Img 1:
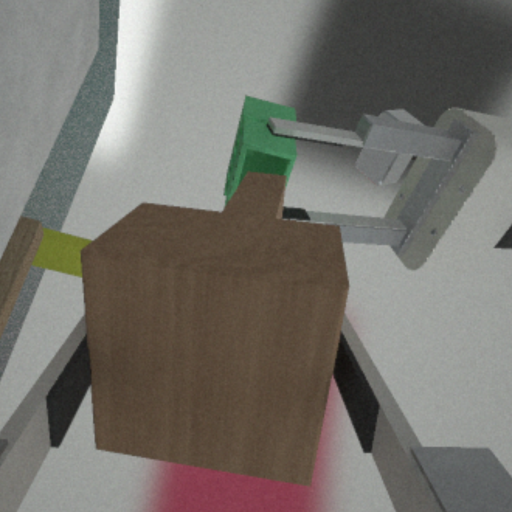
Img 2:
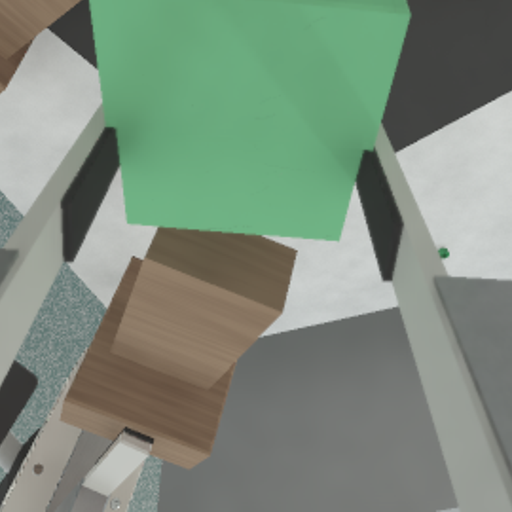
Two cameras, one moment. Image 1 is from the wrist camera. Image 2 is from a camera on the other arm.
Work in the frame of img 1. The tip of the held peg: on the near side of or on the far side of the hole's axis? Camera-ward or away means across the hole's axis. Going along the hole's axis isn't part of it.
near side
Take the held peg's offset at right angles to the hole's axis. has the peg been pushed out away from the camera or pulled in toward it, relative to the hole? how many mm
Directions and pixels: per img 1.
pulled in toward the camera, 1.8 mm
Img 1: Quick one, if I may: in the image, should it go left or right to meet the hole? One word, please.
left
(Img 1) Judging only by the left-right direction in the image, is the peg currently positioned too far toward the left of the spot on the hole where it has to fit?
No
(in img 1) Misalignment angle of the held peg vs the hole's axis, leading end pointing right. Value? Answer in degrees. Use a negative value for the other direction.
5.9
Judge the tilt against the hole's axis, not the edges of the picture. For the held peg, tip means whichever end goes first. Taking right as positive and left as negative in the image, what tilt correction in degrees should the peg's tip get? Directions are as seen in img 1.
-5.9°
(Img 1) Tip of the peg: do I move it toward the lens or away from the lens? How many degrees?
Toward the lens, 15.3°
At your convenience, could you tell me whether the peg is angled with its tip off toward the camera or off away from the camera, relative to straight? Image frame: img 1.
Away
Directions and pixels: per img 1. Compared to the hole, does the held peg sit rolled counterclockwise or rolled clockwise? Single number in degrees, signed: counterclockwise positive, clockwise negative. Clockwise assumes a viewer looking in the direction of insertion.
10.6
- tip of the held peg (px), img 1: [263, 214]
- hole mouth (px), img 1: [257, 191]
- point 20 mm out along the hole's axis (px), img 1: [256, 210]
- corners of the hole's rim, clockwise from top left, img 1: [247, 149], [289, 160], [266, 228], [228, 219]
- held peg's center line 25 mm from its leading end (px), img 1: [257, 230]
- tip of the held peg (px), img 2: [224, 253]
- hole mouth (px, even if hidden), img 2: [239, 186]
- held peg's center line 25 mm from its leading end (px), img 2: [205, 285]
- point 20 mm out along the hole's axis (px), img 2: [235, 233]
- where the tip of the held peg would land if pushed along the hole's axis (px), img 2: [228, 194]
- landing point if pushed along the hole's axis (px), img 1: [263, 188]
